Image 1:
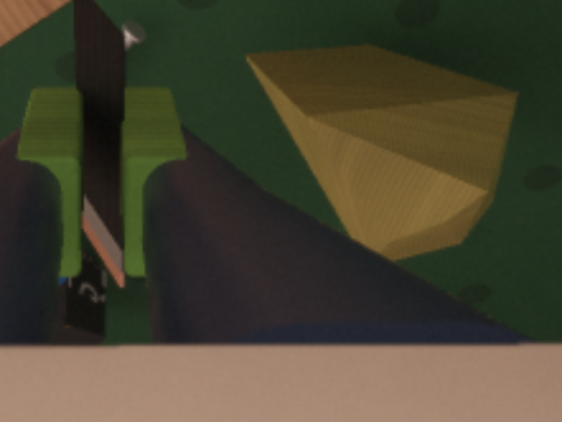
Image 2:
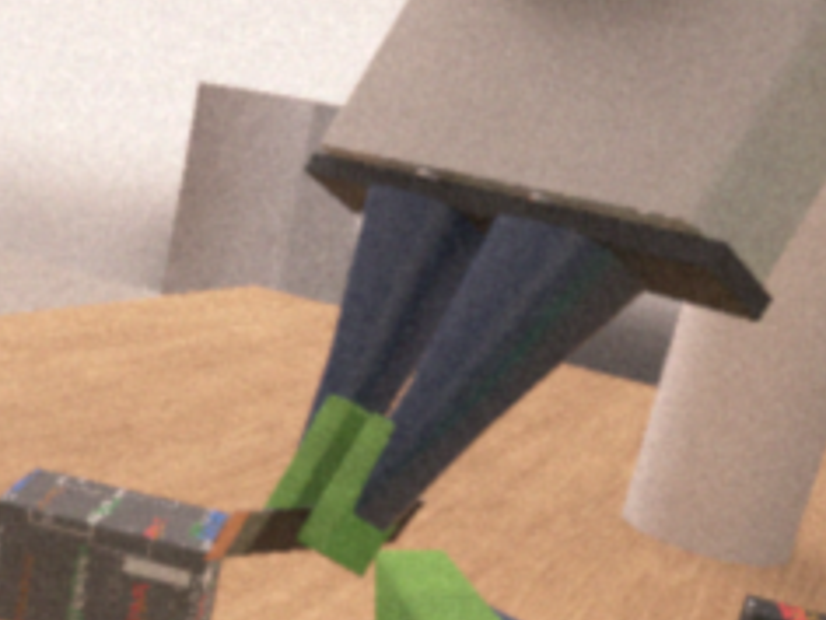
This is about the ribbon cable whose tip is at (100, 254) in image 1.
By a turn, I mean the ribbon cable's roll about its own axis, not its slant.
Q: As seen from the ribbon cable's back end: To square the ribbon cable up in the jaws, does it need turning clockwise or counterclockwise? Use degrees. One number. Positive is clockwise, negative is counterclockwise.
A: 27.3
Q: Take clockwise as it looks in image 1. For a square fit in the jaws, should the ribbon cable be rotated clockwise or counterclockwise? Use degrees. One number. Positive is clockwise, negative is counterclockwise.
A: 27.3
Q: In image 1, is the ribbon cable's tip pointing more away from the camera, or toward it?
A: away
